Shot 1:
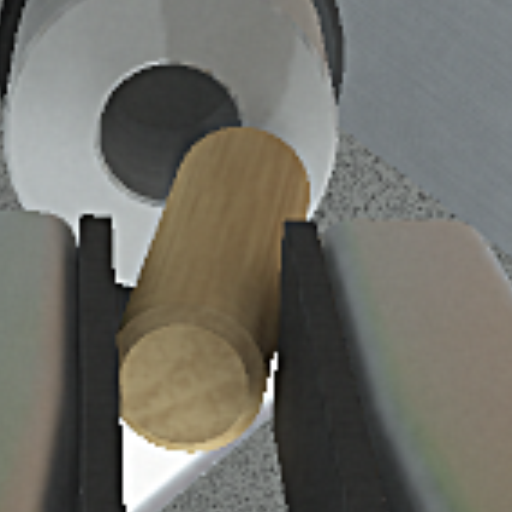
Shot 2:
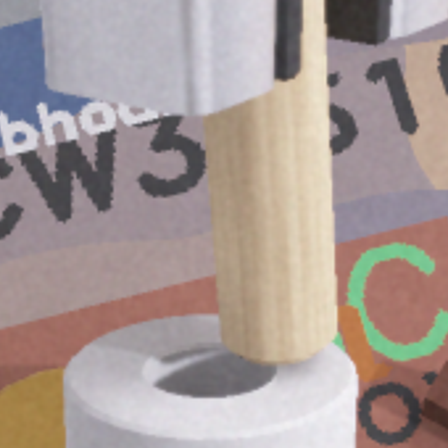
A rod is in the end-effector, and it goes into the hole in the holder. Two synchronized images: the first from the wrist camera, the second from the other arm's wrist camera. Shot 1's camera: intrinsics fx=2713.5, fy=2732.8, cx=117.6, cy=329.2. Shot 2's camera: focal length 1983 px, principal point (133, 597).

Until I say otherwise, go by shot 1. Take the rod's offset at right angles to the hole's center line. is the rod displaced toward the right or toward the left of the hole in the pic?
toward the right

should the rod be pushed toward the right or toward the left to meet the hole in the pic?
toward the left

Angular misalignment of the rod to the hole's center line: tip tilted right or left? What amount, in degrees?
right, 7°

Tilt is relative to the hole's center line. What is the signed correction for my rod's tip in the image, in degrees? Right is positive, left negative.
-7°

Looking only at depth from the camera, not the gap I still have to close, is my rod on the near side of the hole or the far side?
It's on the far side.

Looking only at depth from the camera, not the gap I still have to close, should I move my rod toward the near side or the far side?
Toward the near side.

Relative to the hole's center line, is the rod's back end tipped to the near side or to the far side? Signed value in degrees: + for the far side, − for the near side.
-1
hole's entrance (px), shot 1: (170, 134)
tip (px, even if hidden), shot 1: (244, 187)
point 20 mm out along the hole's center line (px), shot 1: (171, 240)
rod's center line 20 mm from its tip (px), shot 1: (210, 297)
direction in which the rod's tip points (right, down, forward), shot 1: [0.14, -0.36, 0.92]
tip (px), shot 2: (279, 341)
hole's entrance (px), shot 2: (209, 369)
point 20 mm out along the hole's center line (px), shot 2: (208, 104)
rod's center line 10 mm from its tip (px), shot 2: (272, 220)
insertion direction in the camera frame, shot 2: [0.02, 0.86, 0.51]
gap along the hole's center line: 1.1 mm
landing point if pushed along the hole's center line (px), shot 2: (279, 355)
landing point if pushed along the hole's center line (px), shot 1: (243, 181)

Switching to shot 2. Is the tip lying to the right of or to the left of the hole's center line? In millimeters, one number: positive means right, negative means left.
+5.2

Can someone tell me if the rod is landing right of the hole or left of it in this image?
It's landing right of it.
